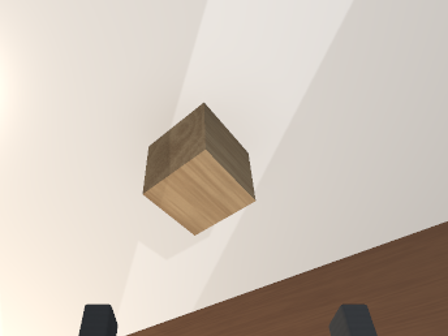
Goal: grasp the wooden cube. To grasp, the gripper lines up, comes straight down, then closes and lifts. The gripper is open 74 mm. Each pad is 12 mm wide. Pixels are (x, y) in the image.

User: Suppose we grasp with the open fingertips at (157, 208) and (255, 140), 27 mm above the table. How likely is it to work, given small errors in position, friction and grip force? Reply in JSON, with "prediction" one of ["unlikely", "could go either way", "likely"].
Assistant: {"prediction": "likely"}
